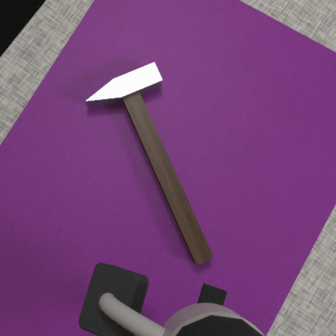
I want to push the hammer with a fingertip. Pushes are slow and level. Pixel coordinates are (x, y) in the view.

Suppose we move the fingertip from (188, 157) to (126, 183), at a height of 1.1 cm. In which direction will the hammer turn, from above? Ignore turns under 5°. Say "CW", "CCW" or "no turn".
CW
